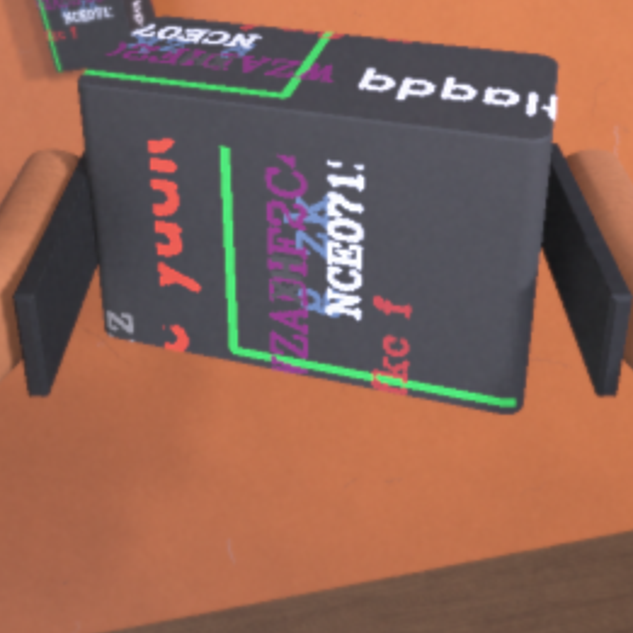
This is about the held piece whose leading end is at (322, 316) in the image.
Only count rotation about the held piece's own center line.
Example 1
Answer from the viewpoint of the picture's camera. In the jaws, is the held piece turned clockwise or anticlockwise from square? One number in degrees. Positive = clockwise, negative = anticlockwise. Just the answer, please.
15
